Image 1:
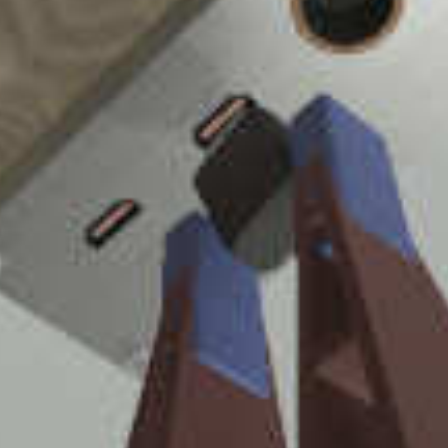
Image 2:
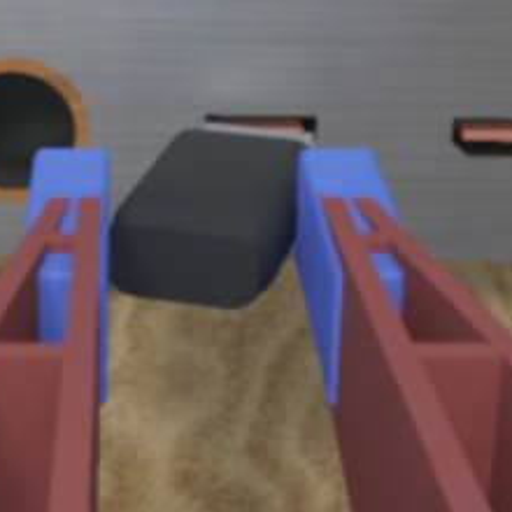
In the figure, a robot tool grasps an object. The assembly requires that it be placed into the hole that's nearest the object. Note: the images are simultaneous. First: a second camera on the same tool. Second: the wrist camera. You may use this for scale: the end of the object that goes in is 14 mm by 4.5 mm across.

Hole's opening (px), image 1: x=222, y=120
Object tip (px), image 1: x=229, y=139
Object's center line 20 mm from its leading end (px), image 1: x=254, y=179
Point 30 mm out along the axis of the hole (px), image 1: x=226, y=219
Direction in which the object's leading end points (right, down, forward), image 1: [-0.24, -0.17, 0.96]
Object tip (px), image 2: x=259, y=143
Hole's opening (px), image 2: x=260, y=134
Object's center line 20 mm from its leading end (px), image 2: x=222, y=202
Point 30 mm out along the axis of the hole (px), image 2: x=281, y=222
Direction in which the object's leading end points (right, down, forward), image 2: [0.30, -0.37, 0.88]
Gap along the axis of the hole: 0.0059 m
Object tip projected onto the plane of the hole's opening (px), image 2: x=256, y=128
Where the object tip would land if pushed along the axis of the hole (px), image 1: x=228, y=121
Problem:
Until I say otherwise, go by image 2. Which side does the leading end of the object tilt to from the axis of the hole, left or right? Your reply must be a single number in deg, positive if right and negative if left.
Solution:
17
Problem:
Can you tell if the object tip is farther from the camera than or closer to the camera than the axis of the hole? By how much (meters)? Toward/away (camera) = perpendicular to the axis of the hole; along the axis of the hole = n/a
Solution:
0.0010 m closer
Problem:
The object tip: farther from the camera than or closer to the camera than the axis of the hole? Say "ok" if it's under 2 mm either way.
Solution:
ok
